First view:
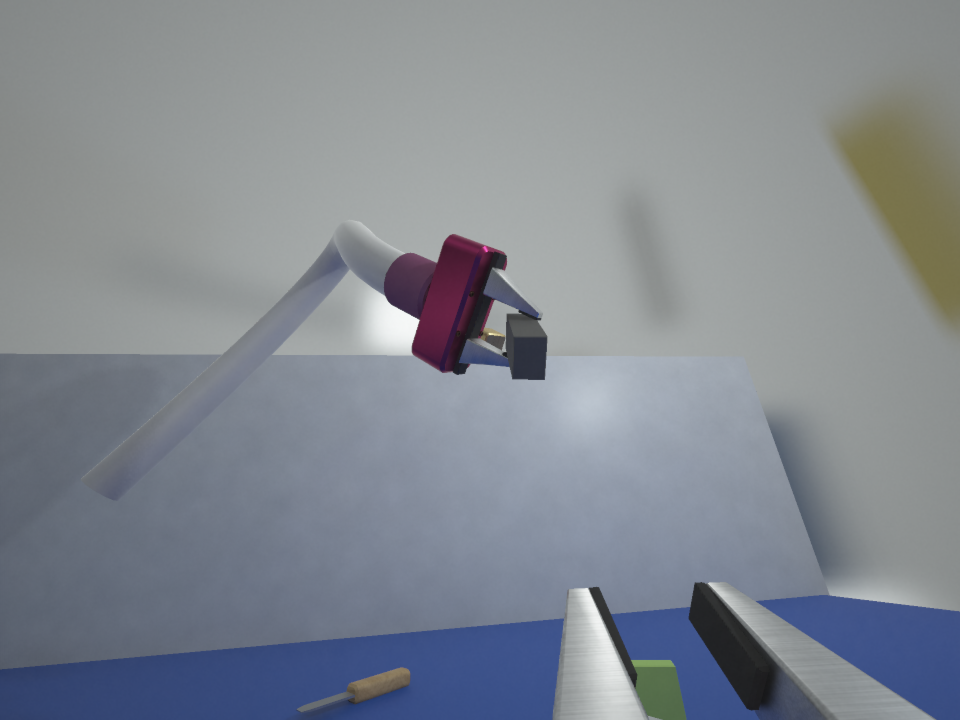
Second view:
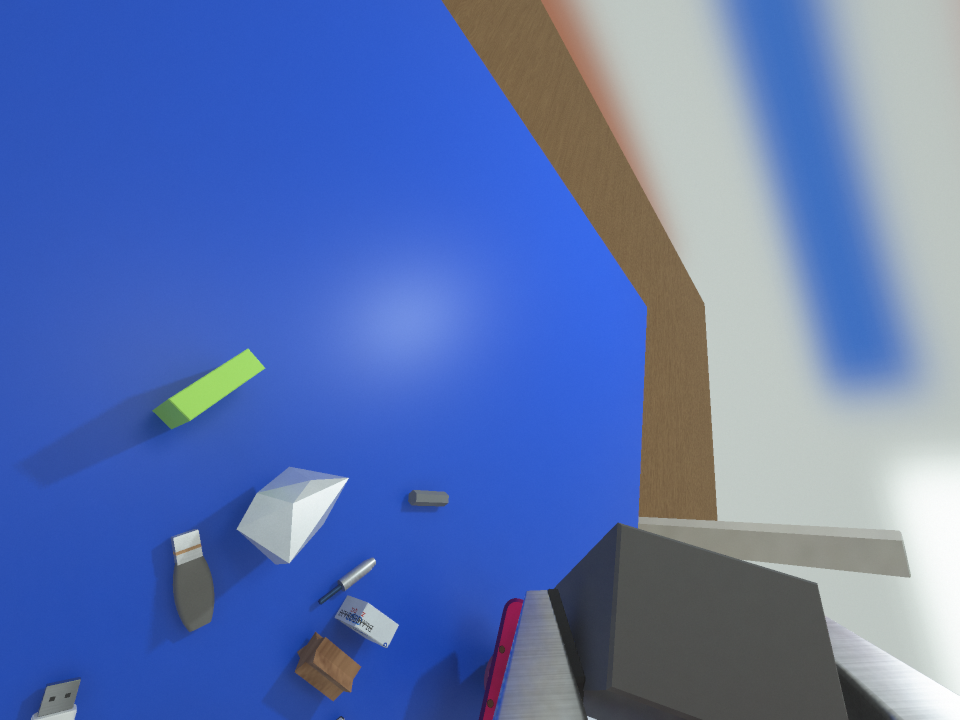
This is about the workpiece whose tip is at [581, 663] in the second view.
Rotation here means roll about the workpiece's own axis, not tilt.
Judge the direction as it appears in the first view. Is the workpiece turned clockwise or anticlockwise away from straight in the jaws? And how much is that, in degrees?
19° anticlockwise

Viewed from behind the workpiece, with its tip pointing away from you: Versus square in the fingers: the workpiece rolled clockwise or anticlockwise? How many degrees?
19° clockwise

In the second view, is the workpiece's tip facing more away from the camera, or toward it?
Away

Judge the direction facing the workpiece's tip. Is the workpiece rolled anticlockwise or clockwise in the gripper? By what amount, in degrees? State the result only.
19° anticlockwise

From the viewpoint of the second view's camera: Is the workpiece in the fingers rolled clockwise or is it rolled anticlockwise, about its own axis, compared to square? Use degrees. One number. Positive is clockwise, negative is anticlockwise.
19
